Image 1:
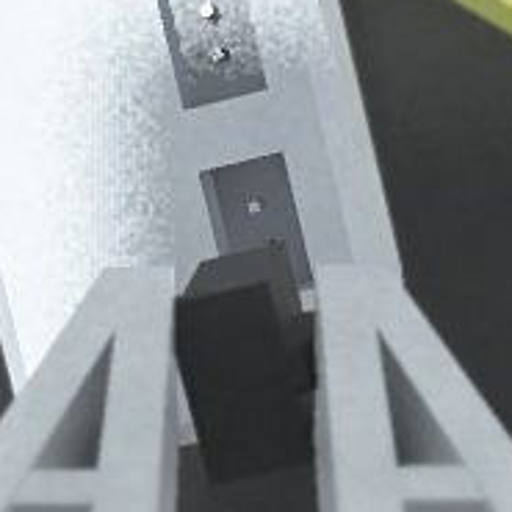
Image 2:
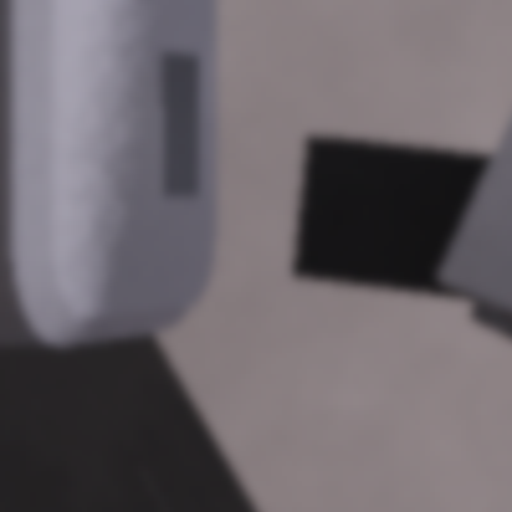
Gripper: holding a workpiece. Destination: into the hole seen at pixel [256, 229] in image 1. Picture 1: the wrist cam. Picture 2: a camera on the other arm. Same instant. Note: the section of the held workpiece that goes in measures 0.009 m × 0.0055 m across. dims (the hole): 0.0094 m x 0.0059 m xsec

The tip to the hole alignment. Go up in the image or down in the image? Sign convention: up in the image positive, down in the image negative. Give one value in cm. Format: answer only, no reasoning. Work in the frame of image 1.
0.5

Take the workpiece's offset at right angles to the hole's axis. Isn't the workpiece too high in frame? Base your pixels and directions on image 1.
No

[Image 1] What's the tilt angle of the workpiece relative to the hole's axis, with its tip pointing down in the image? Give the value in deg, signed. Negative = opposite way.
-6.6

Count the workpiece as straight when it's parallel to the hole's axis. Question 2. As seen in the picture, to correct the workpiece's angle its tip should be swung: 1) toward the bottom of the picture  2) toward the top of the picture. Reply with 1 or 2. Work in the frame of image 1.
1

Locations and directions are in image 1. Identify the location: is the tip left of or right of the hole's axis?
right

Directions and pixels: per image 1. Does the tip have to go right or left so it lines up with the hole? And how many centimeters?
left, 0.1 cm

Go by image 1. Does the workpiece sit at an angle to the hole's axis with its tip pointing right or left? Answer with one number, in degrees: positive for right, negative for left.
-1.1

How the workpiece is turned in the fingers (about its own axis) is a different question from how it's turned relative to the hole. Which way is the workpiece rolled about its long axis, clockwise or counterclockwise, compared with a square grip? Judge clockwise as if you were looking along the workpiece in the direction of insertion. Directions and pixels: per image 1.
counterclockwise

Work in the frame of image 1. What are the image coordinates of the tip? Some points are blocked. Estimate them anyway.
(261, 318)

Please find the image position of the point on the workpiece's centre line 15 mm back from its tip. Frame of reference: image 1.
(240, 378)

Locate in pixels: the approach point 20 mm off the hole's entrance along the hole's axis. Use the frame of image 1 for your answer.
(222, 251)

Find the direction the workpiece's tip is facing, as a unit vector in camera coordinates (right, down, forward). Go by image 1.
[0.10, -0.22, 0.97]

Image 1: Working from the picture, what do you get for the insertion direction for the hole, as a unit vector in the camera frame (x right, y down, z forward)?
[0.12, -0.10, 0.99]

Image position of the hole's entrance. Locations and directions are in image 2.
(181, 125)

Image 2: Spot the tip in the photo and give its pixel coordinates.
(312, 205)

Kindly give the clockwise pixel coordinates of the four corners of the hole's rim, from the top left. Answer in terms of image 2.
(162, 49), (199, 55), (199, 198), (162, 198)

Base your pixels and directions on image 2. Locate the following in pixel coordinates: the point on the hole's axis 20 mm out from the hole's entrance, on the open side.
(481, 122)

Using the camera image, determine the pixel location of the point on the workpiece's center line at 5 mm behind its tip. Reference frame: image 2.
(387, 214)

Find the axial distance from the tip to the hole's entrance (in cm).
0.9 cm

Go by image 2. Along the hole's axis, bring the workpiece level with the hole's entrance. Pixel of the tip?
(180, 205)

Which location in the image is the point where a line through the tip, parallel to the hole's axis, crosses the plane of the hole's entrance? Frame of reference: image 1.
(273, 304)
